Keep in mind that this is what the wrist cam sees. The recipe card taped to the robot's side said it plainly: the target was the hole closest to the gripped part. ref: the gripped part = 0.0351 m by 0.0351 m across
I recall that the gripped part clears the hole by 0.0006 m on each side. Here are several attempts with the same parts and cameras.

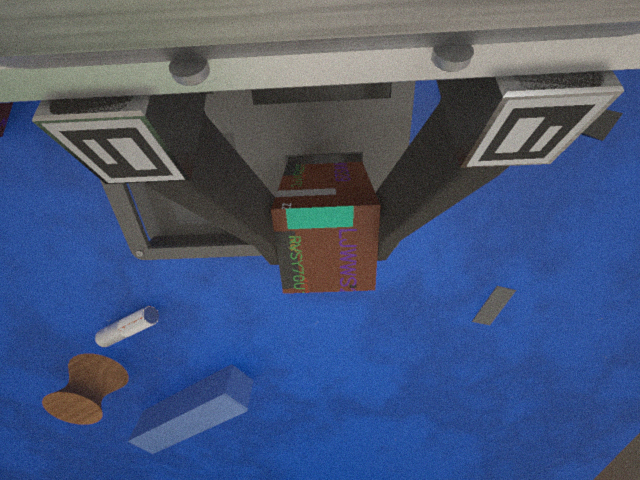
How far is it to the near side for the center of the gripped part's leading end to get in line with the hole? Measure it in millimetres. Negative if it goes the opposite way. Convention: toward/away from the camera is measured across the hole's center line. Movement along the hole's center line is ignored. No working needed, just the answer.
0

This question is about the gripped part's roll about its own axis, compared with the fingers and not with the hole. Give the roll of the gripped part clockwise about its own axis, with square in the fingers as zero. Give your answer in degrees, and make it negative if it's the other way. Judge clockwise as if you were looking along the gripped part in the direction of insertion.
0

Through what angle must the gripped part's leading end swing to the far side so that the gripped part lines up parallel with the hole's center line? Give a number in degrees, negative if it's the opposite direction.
0
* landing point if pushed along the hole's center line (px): (325, 191)
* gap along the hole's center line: 10 mm

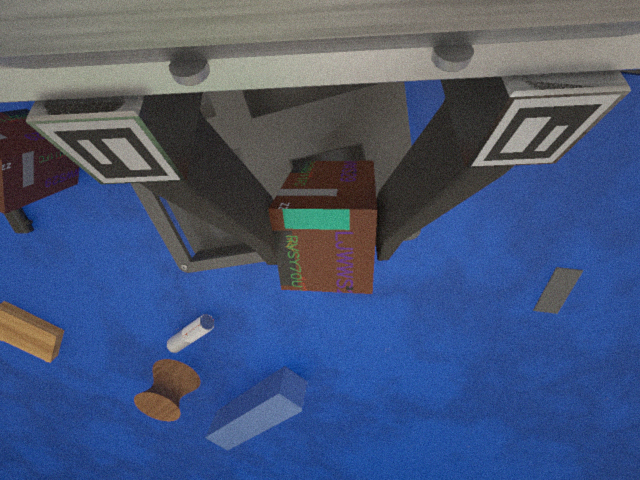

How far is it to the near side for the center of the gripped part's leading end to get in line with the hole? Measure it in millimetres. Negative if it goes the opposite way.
-1

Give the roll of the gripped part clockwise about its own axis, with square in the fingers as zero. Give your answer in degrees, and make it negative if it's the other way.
0

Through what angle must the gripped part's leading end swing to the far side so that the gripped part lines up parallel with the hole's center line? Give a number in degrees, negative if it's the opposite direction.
2
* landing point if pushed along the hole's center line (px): (337, 187)
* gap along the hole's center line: 13 mm

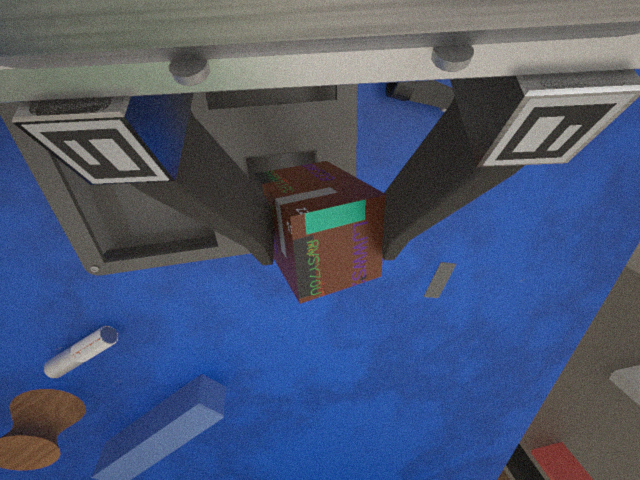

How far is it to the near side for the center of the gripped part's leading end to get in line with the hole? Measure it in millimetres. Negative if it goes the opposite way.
0

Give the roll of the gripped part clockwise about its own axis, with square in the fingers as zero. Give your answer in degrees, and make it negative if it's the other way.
0
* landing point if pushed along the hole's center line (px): (289, 185)
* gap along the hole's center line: 24 mm

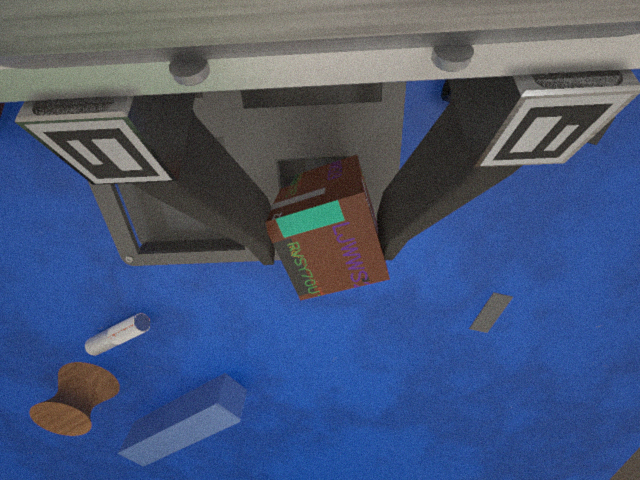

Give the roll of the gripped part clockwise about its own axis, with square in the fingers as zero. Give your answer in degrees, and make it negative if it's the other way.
-17

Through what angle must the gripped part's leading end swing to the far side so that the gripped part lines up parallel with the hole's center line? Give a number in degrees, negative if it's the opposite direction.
0
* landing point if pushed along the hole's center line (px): (332, 194)
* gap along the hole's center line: 8 mm

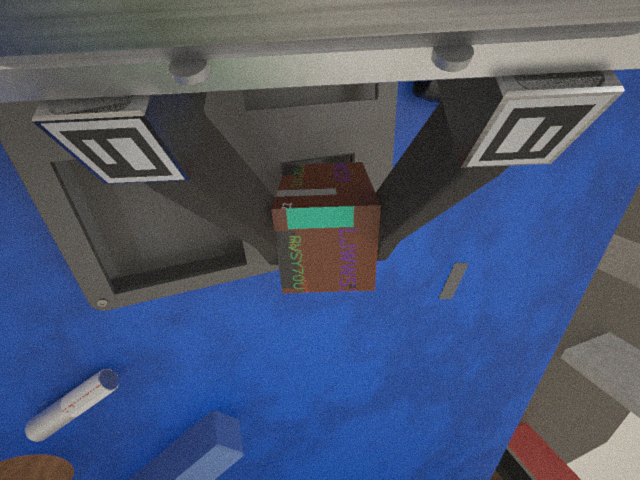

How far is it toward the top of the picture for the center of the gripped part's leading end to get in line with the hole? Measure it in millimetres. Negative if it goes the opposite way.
0

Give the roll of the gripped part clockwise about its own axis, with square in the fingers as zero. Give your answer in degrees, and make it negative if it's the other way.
1

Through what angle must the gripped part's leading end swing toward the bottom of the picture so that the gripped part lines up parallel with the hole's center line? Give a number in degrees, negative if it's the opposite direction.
2
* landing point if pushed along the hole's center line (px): (320, 194)
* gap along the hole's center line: 7 mm

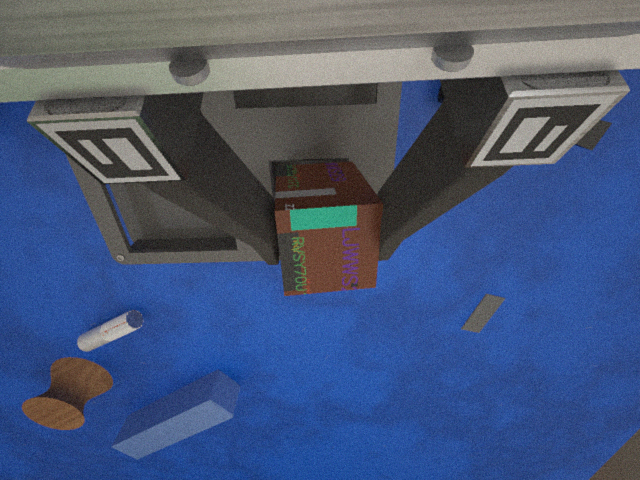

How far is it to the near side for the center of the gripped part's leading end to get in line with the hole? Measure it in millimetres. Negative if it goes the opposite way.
-1

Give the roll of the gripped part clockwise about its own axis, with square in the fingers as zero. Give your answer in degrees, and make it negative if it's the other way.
1

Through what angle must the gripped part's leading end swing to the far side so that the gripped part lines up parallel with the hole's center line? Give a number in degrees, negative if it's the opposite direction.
0
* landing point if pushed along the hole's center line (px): (316, 194)
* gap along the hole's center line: 6 mm

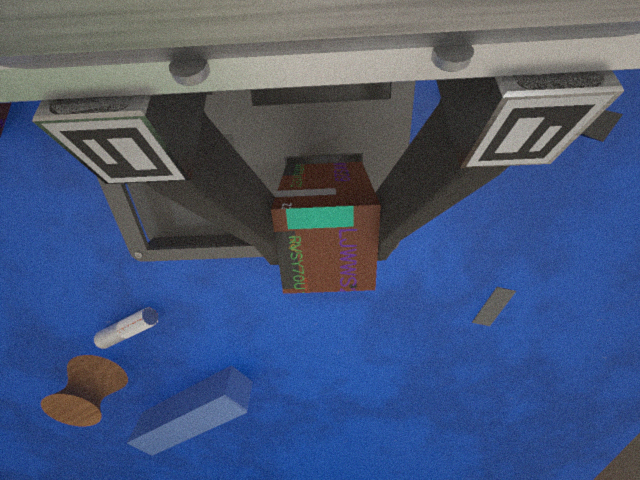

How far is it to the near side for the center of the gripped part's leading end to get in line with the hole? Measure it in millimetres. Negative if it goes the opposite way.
0

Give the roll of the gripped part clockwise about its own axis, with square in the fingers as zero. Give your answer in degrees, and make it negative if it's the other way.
0

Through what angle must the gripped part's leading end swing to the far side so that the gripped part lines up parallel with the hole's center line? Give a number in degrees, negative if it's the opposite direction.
0
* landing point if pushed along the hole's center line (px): (324, 191)
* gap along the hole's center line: 9 mm

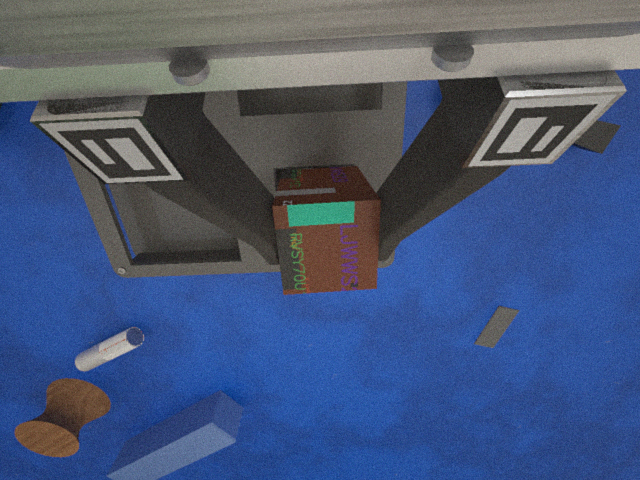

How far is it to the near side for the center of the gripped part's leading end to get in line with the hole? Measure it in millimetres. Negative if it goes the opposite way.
-1

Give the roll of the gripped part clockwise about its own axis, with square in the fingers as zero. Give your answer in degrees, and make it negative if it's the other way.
0

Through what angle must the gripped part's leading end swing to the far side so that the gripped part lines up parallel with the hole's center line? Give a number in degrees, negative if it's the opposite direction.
0
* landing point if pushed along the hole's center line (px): (321, 203)
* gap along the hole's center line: 1 mm
